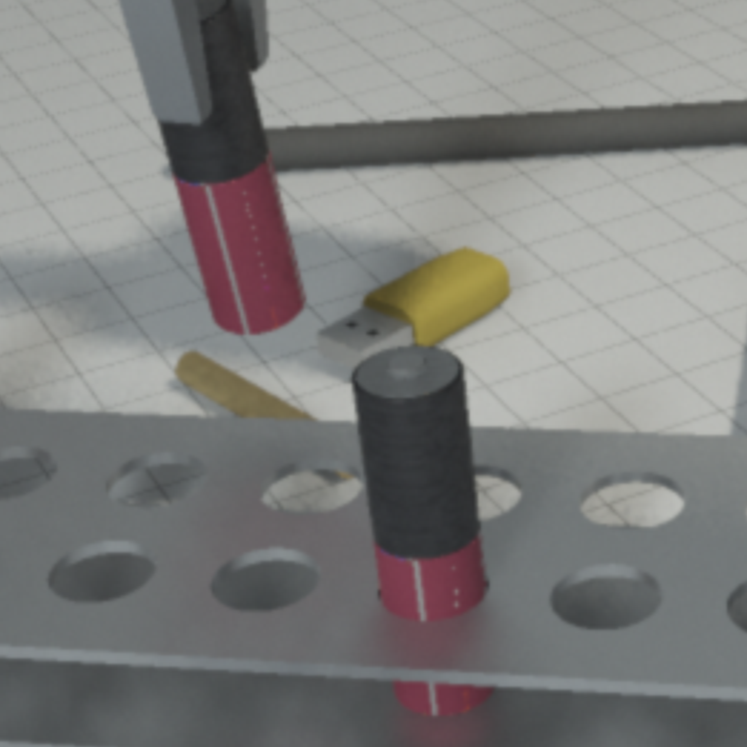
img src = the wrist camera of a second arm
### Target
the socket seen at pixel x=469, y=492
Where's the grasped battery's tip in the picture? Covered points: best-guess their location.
[259, 308]

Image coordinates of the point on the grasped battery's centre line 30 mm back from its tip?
[213, 134]

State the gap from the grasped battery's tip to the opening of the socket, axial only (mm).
15.3 mm

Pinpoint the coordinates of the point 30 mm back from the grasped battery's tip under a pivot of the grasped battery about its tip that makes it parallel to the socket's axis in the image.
[228, 121]

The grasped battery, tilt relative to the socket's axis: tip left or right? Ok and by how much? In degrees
Right, 4.4°

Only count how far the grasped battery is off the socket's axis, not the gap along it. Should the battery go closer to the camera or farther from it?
Closer

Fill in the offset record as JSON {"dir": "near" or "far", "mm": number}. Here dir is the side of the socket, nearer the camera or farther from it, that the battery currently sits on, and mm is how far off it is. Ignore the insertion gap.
{"dir": "far", "mm": 34.7}

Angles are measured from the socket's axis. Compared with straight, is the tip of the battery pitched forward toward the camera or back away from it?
The tip is pitched back away from the camera.

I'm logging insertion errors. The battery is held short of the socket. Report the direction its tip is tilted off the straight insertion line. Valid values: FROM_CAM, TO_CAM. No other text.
FROM_CAM
